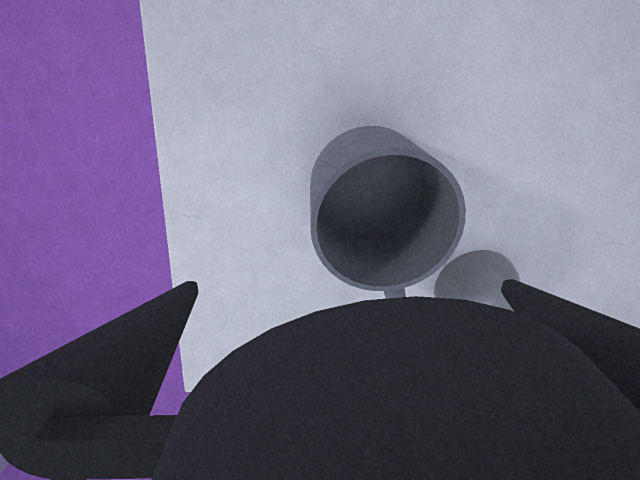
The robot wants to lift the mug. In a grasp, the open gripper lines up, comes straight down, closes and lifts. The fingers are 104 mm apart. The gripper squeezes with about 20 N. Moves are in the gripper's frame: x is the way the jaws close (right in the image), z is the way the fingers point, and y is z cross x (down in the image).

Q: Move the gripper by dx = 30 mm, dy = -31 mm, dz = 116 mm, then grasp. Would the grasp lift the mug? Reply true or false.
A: false

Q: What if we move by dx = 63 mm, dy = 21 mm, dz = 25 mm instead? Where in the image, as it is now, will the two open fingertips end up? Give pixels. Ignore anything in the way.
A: (367, 296) and (604, 294)
